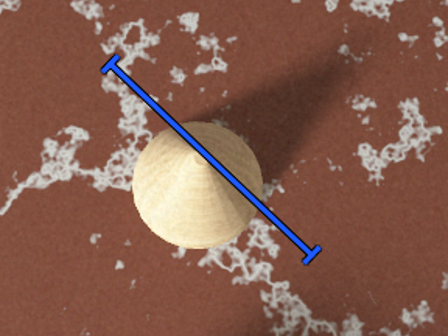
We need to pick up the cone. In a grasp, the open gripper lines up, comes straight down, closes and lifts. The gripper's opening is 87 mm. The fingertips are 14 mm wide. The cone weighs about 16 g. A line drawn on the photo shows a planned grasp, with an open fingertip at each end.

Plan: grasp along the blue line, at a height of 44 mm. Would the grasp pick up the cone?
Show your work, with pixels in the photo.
Open fingertips: [110, 63] and [311, 255]
Way in: clear.
Between the pads: nothing. They close 4 mm short of it.
Answer: No
